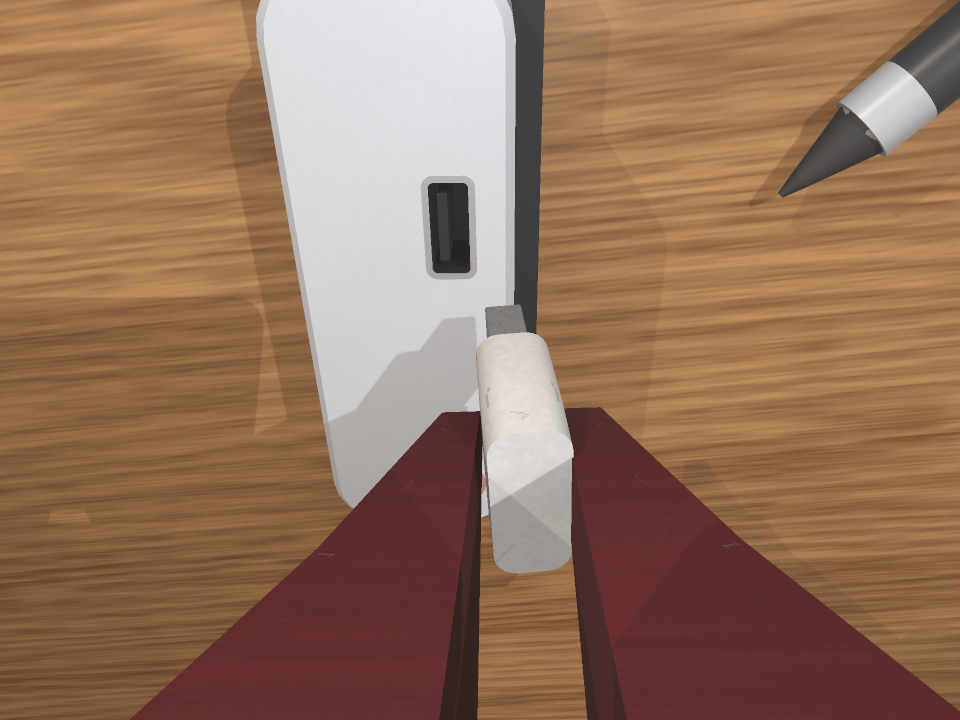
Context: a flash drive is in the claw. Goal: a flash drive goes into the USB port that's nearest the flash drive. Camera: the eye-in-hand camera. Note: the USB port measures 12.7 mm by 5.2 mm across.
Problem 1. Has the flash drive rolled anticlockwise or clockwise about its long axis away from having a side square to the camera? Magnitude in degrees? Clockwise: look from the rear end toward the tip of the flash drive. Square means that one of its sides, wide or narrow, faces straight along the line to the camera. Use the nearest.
Clockwise, 6 degrees
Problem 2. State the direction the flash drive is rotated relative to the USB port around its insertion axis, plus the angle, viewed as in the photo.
counterclockwise, 2°
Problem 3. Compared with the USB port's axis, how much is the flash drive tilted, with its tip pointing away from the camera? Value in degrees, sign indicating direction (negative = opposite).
1
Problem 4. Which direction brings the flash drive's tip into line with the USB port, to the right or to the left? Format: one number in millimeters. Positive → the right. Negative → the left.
-8.4
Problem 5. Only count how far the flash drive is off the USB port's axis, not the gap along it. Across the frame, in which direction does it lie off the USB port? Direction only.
right
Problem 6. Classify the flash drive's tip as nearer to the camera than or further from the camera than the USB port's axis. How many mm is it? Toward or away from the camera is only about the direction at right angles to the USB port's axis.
Further, 10.8 mm
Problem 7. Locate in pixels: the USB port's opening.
[449, 229]
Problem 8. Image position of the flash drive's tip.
[504, 346]
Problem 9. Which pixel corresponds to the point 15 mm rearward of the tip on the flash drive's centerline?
[516, 414]
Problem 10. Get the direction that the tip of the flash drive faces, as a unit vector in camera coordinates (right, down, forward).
[-0.06, -0.52, 0.85]
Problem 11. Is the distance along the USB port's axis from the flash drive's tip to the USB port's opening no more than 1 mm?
No
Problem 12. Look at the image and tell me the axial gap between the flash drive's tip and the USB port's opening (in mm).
11.3 mm
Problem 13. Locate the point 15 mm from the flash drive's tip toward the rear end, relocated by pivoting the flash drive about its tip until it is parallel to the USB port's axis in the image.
[504, 415]
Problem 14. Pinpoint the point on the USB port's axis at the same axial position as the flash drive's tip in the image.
[443, 263]
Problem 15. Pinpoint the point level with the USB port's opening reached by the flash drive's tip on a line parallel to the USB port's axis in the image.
[504, 306]
